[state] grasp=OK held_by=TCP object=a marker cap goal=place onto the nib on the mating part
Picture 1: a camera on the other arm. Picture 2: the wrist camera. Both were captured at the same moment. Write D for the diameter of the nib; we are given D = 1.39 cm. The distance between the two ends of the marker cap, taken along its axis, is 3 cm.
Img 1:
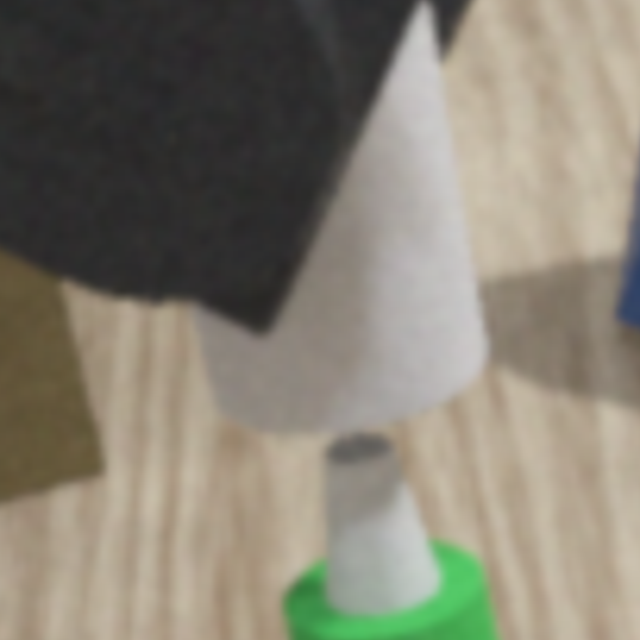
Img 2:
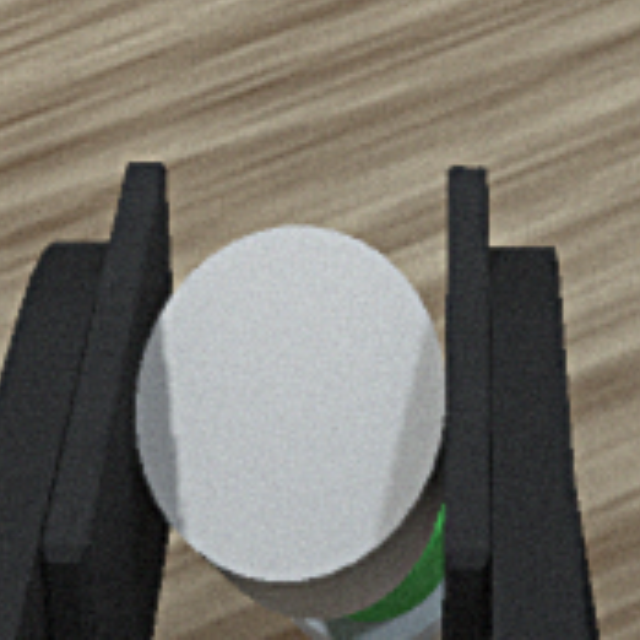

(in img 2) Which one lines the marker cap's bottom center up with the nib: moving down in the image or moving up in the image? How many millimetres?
Up, 0.2 mm
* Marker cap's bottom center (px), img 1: x=350, y=373
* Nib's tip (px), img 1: x=357, y=447
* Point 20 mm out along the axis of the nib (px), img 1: x=297, y=131
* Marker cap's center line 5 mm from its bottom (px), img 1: x=335, y=297
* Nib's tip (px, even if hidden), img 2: x=349, y=472
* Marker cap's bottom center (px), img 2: x=320, y=467
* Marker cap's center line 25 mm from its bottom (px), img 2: x=296, y=407
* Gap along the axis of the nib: 4.2 mm
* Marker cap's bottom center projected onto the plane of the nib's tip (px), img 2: x=326, y=475
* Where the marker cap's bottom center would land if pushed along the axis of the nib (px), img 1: x=362, y=435
